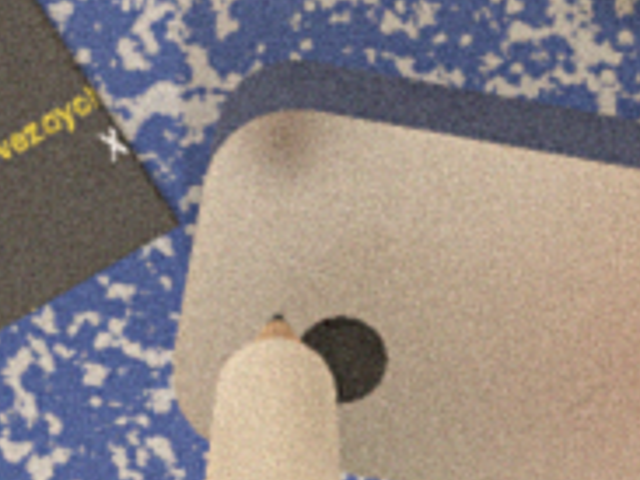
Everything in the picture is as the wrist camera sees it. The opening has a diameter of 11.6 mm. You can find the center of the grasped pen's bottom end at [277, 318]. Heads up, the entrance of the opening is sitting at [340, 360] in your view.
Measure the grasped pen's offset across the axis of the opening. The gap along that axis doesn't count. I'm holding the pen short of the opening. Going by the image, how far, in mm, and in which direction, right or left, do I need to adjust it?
7.0 mm, right

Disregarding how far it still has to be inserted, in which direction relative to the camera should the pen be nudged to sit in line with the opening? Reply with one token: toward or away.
away

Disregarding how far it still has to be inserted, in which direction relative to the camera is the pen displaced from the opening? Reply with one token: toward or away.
toward
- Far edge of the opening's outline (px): [342, 403]
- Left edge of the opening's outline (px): [294, 361]
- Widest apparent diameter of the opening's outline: 93 px
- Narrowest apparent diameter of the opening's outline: 87 px
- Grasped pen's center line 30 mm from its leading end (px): [274, 444]
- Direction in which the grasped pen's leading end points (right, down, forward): [-0.02, -0.21, 0.98]
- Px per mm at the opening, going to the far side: 7.6
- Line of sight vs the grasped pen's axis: 21°
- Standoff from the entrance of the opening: 29.4 mm
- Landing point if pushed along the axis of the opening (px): [280, 233]
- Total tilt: 0°
